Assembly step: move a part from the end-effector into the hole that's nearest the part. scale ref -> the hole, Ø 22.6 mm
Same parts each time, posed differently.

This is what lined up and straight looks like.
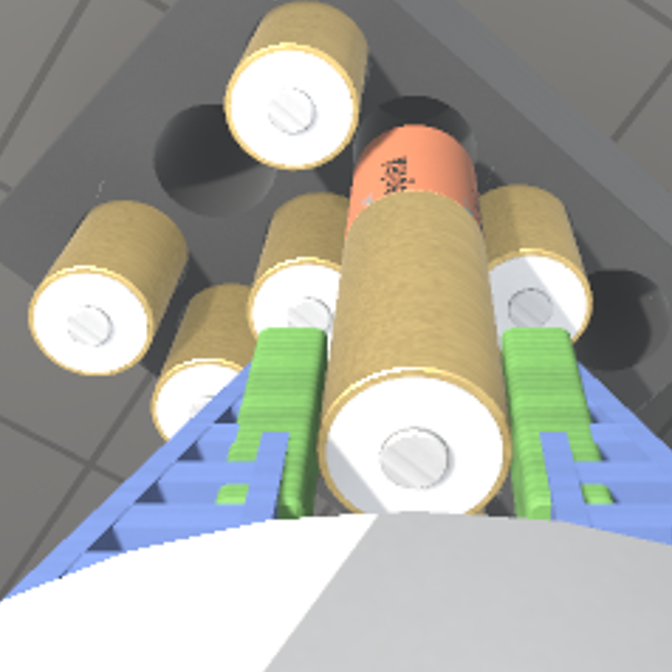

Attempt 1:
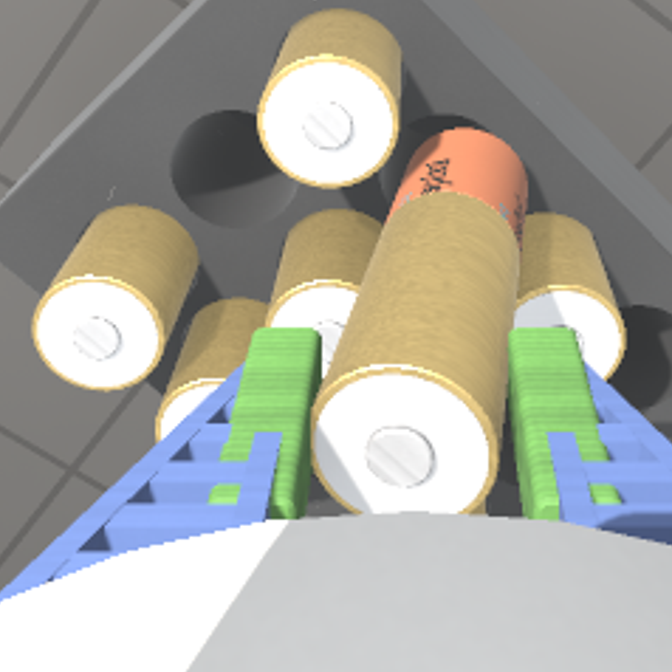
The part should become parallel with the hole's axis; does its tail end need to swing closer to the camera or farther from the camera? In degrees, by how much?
1 deg farther
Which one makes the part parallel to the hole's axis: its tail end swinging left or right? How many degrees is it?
8 deg right

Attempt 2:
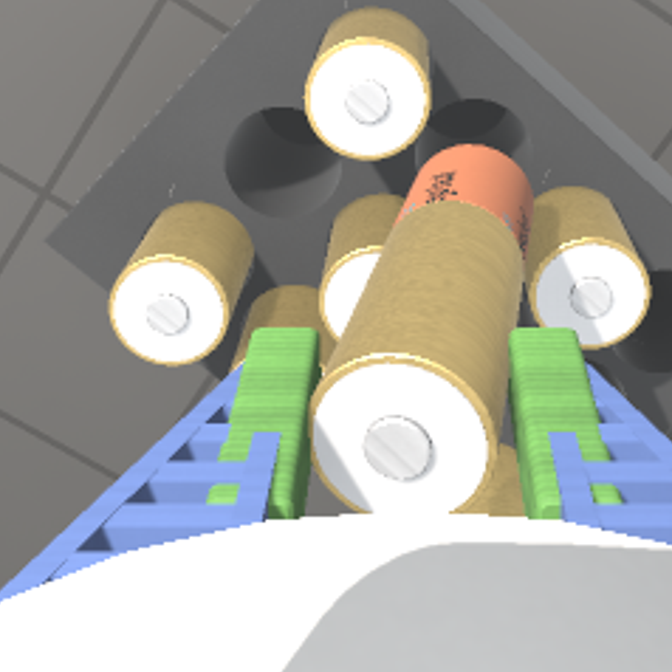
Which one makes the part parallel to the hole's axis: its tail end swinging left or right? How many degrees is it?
10 deg right
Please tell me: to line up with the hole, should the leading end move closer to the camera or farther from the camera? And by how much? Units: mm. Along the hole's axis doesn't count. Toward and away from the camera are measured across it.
1 mm closer

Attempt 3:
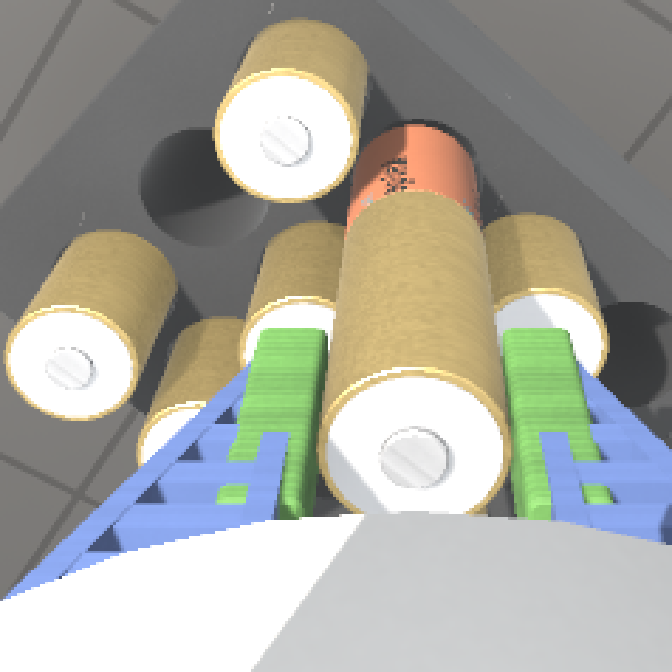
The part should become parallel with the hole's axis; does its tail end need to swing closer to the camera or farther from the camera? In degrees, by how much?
0 deg
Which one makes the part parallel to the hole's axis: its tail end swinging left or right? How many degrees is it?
0 deg
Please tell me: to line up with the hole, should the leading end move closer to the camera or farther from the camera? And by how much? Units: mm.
0 mm

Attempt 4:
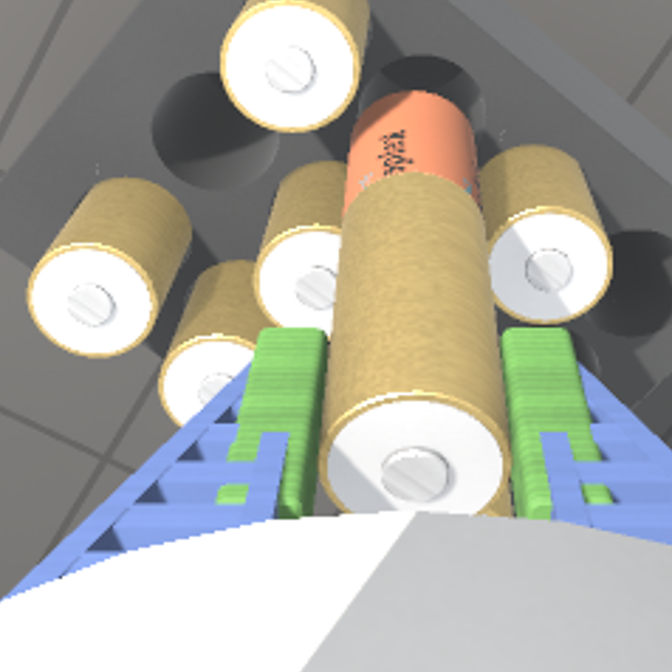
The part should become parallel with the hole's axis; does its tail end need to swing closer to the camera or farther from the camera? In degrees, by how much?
7 deg closer
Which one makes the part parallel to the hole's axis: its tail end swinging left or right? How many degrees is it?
0 deg
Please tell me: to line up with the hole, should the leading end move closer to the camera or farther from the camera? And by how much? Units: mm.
2 mm closer

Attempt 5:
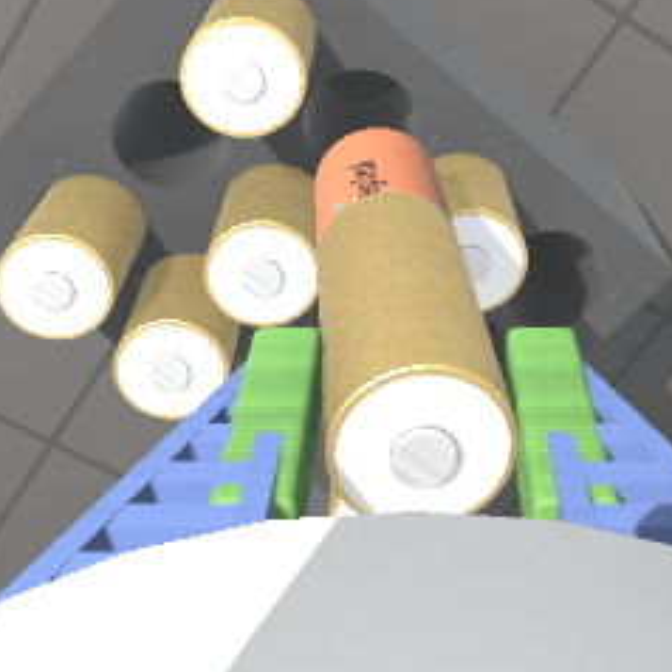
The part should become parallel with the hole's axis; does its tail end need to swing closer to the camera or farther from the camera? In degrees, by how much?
0 deg
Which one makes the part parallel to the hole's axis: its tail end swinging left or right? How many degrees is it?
4 deg left
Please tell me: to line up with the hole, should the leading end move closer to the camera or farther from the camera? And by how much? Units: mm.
1 mm closer

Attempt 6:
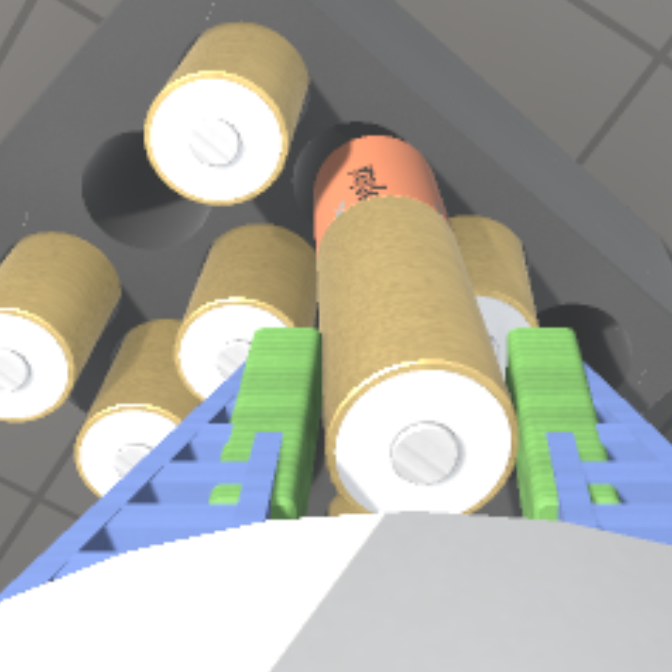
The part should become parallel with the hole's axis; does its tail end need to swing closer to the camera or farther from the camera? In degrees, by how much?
3 deg farther
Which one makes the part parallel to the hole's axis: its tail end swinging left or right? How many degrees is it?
6 deg left
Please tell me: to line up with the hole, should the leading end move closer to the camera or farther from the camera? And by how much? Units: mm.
1 mm closer
